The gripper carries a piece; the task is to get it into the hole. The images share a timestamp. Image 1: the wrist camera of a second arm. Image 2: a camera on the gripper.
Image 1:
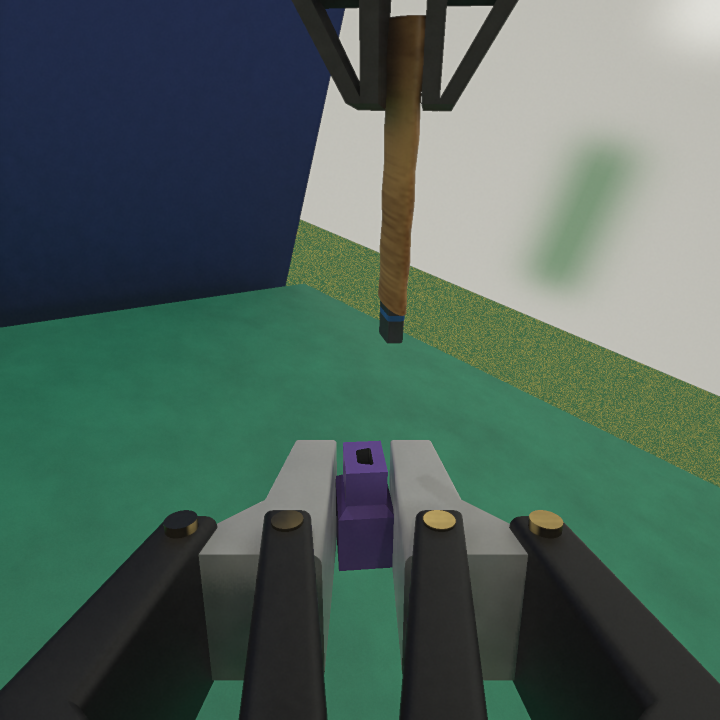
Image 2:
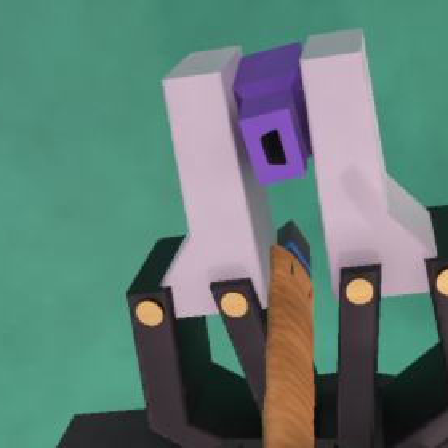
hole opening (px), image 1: (364, 456)
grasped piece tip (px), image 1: (389, 336)
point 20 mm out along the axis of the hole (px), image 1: (366, 359)
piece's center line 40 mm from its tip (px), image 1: (405, 47)
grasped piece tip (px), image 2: (293, 237)
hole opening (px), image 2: (273, 148)
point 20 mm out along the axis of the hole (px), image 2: (264, 217)
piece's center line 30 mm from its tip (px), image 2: (290, 431)
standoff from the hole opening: 24.6 mm
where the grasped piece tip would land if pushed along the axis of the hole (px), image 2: (299, 150)
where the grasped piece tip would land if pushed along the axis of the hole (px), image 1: (384, 459)

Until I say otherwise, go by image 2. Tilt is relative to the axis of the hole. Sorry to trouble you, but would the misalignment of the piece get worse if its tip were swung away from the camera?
No

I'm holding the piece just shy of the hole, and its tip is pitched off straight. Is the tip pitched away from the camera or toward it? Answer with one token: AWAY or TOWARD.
TOWARD

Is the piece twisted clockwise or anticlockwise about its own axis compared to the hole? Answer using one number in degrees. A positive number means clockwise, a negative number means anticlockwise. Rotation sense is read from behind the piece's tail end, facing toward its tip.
-14

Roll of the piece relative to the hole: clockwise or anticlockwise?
anticlockwise

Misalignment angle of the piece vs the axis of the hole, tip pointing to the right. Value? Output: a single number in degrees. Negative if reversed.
-3

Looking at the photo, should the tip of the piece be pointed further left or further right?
It should be pointed further right.

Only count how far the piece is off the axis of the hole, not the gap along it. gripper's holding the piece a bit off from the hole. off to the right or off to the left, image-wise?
to the right

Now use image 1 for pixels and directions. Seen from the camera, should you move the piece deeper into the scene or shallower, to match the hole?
Deeper

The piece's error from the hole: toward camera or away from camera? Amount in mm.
Toward camera, 0.6 mm.

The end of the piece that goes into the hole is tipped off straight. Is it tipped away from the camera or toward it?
away
